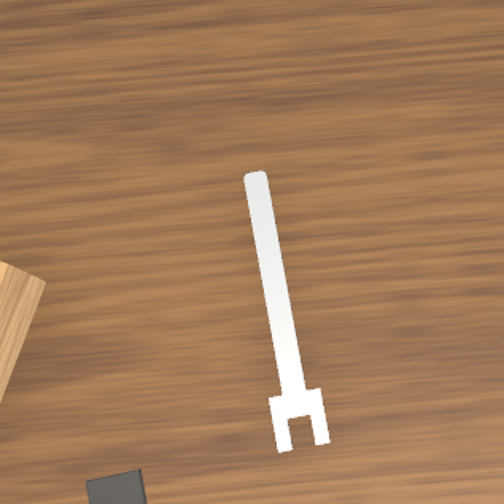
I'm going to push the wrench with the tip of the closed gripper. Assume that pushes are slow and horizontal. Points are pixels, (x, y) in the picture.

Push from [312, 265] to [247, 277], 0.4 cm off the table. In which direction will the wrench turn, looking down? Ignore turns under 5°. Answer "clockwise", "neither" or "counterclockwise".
counterclockwise
